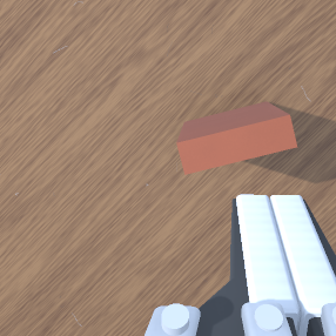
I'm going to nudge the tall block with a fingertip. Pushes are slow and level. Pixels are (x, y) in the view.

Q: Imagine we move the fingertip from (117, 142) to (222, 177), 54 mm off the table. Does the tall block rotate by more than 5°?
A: Yes
